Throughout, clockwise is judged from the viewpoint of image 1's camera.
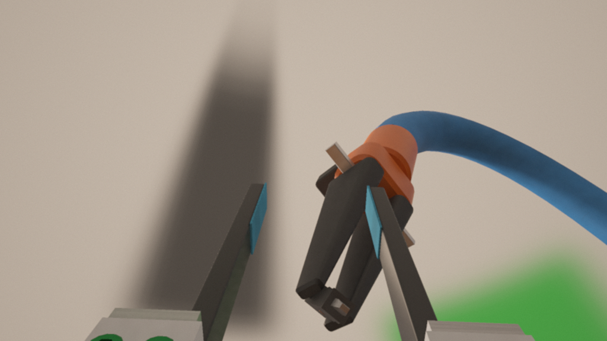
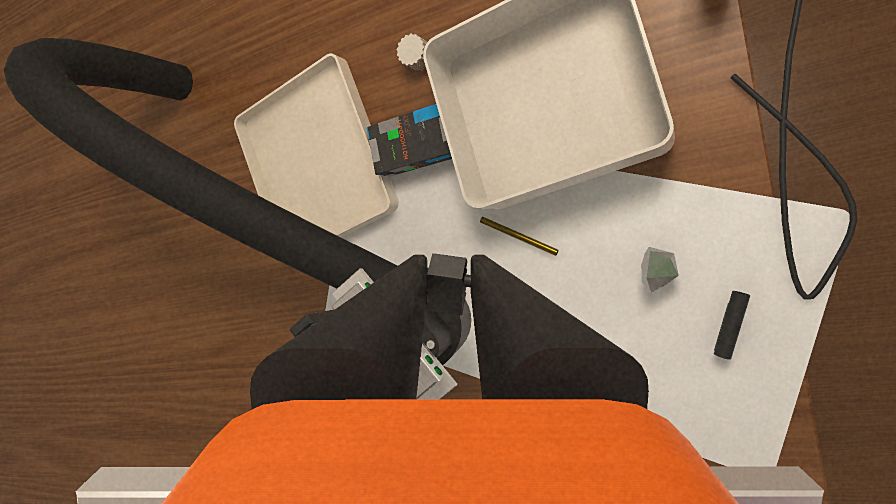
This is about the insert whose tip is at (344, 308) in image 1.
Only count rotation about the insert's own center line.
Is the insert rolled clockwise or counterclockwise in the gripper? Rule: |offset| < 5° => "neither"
counterclockwise
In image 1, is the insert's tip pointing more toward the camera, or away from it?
toward
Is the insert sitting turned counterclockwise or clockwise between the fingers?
counterclockwise
